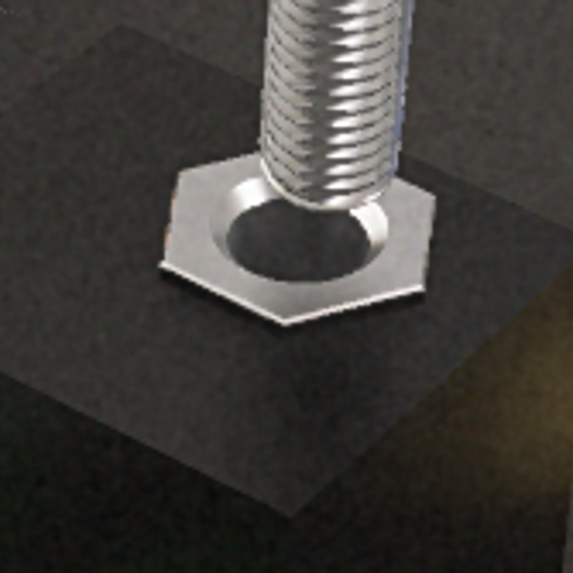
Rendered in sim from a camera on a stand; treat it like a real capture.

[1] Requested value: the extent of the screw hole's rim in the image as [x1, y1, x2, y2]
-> [227, 183, 370, 272]
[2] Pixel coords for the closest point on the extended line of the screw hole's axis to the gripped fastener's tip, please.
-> (302,148)
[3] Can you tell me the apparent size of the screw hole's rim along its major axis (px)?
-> 144 px
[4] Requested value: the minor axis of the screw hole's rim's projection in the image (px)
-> 88 px
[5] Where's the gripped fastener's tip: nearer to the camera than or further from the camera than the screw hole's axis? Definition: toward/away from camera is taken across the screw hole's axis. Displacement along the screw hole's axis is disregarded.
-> Nearer
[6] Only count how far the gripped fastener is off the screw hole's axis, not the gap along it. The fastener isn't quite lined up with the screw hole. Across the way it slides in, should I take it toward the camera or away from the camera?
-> away
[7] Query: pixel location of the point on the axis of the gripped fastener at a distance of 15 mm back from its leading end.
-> (335,72)
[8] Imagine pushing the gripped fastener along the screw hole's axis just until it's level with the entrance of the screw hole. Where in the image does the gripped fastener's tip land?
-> (324,242)
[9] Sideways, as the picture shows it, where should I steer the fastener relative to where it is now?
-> Further left
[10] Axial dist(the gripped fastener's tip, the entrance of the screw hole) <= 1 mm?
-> No
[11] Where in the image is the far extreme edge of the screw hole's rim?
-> (301,183)
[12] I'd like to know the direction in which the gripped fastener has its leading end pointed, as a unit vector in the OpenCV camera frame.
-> [-0.07, 0.54, 0.84]
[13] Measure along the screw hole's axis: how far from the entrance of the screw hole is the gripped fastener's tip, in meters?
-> 0.0112 m
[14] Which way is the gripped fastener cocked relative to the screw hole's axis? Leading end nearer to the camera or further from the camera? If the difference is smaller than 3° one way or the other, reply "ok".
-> Further
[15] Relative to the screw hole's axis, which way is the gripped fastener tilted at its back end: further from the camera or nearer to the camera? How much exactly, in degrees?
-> Nearer, 11°
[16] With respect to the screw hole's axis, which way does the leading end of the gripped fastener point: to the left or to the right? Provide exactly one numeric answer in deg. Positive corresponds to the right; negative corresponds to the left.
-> -1
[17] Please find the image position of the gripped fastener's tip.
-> (328,164)
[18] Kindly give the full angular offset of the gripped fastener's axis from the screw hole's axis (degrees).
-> 11°
